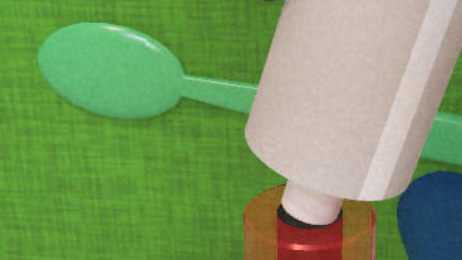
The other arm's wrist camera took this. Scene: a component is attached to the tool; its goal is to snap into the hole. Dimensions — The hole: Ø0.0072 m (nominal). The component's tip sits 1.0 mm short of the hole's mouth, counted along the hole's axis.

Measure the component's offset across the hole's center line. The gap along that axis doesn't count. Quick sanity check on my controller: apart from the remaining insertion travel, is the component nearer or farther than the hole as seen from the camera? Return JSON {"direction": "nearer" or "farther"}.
{"direction": "nearer"}
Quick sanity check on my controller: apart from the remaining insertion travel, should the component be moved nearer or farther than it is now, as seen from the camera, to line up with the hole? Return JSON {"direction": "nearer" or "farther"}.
{"direction": "farther"}
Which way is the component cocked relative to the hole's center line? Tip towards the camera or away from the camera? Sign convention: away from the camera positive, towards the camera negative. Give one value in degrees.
-1
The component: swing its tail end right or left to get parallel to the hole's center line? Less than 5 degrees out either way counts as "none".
Left
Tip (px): [308, 209]
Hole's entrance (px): [309, 212]
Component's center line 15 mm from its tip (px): [351, 87]
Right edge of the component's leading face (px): [336, 216]
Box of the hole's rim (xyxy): [276, 195, 342, 228]
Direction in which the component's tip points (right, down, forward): [-0.31, 0.84, 0.44]
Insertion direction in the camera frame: [-0.02, 0.87, 0.49]
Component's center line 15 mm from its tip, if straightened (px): [308, 82]
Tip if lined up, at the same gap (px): [309, 203]
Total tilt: 17 degrees
